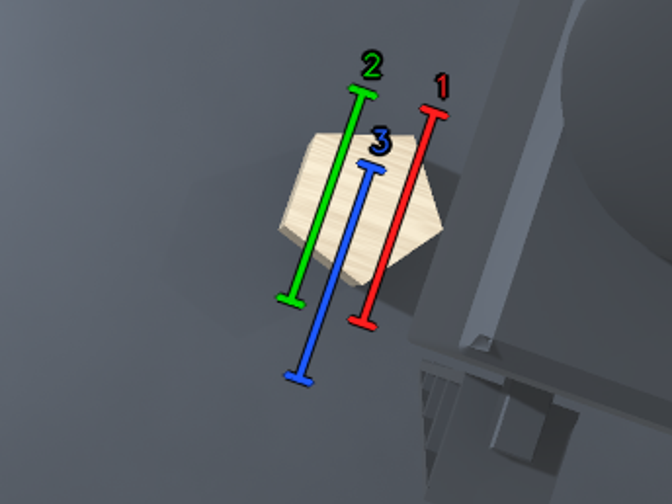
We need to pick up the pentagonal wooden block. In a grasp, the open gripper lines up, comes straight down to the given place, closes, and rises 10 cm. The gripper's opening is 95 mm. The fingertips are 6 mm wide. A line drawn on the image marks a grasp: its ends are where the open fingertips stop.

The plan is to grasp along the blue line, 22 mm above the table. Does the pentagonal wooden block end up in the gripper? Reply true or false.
false
